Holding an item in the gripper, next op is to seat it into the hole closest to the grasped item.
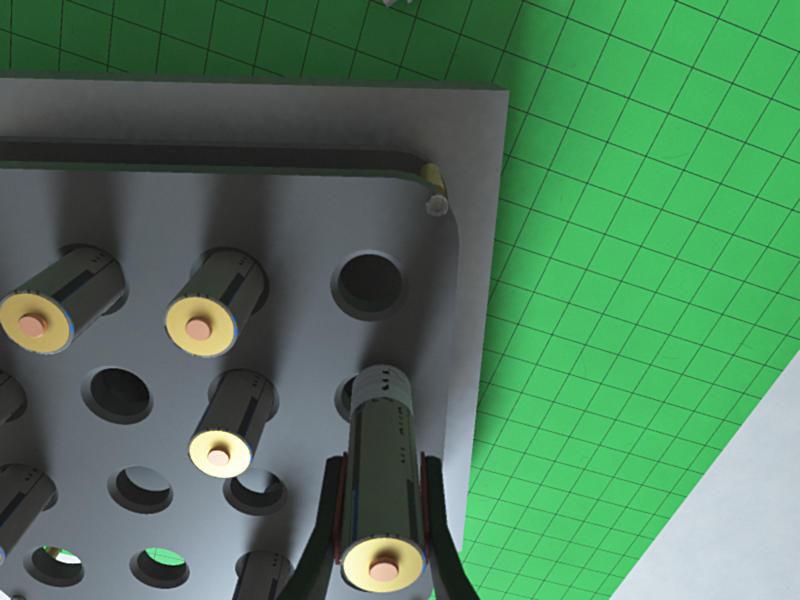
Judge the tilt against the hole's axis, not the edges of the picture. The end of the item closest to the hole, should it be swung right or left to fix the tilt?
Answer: It should be swung right.

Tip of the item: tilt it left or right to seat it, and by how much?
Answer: Right by 2°

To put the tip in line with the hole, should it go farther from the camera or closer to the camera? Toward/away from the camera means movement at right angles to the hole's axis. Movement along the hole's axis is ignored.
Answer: farther

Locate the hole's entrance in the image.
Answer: [369, 401]

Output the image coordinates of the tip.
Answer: [381, 388]

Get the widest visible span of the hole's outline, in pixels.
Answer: 58

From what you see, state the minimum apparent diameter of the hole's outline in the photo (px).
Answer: 47

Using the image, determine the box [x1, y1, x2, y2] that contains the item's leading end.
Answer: [352, 363, 410, 411]

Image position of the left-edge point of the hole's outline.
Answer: [340, 399]

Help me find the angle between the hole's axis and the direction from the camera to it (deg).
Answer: 37

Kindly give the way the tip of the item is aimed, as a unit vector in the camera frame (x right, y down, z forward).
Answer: [-0.04, -0.44, 0.90]

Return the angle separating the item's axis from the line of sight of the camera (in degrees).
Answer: 35

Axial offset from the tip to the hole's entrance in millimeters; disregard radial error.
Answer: 1.7 mm

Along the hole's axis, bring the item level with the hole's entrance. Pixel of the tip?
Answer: [381, 384]

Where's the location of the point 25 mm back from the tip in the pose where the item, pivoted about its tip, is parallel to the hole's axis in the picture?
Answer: [377, 459]

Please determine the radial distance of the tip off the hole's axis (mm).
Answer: 5.9
